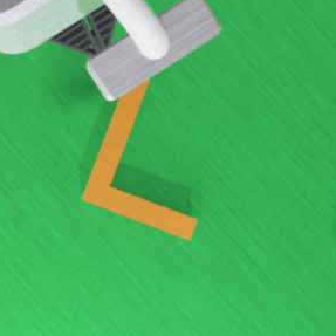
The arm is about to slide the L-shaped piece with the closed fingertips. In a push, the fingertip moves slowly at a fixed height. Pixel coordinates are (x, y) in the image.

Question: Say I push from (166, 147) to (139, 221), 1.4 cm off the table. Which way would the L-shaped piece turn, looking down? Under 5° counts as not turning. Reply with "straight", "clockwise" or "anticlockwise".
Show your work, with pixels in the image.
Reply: In the image, it goes mostly down.
The center of mass is at (130, 158).
The push's line passes right of the center of mass.
Pushing down, right of the center of mass, turns it clockwise.
Answer: clockwise
